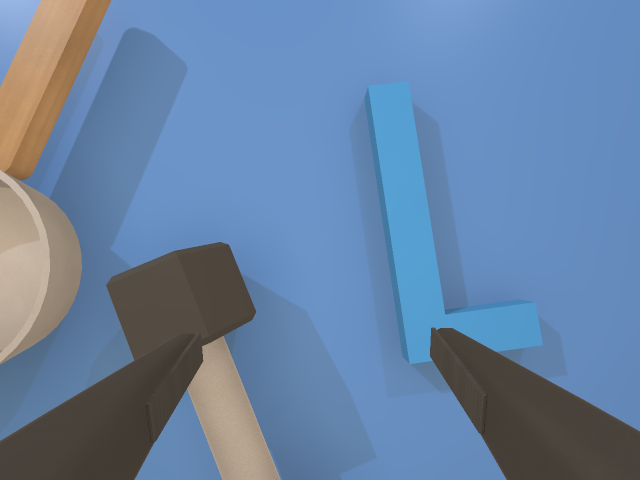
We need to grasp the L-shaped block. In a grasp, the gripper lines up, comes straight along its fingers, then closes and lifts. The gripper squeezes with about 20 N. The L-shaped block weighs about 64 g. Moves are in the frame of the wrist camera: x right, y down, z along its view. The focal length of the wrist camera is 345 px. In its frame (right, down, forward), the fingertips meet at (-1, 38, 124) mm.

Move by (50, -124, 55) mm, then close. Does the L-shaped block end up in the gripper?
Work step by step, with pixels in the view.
Open fingertips: (335, 73) and (492, 71)
Their height above the table: 31 mm
Way in: clear.
Between the pads: nothing. They close 15 mm short of it.
Answer: No.
